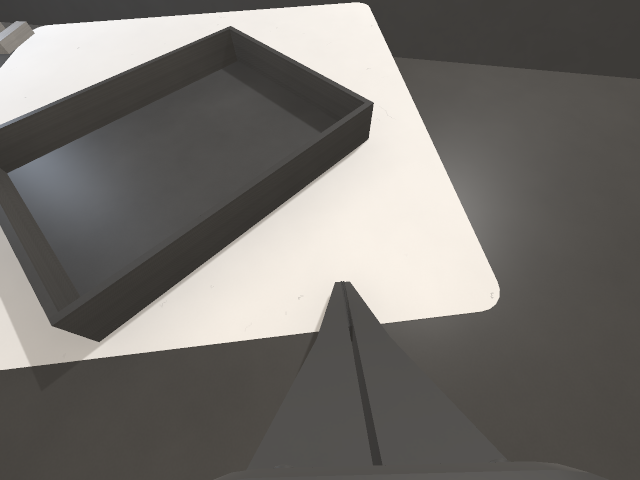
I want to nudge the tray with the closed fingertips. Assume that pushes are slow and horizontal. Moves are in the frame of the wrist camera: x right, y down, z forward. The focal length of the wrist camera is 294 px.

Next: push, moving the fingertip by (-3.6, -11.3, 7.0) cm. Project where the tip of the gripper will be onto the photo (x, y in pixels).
(286, 120)

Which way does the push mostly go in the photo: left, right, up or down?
up

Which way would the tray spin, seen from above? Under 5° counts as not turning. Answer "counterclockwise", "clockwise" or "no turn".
counterclockwise
